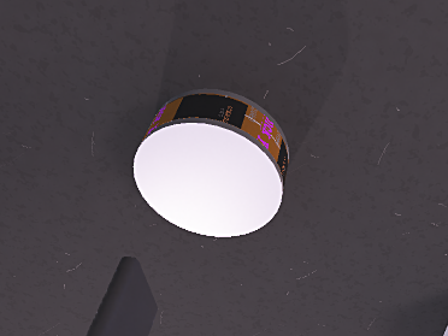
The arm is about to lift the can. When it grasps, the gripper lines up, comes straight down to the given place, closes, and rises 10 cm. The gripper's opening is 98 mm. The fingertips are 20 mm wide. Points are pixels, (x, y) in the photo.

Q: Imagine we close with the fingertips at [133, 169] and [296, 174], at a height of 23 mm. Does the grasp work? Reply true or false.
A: true
